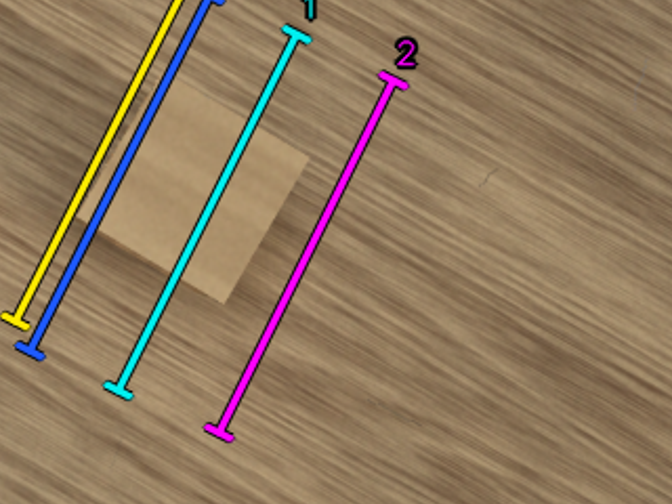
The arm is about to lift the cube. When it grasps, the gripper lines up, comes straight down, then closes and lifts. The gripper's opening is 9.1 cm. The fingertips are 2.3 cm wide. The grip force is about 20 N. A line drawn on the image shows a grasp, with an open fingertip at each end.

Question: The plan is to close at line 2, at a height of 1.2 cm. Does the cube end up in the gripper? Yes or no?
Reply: No
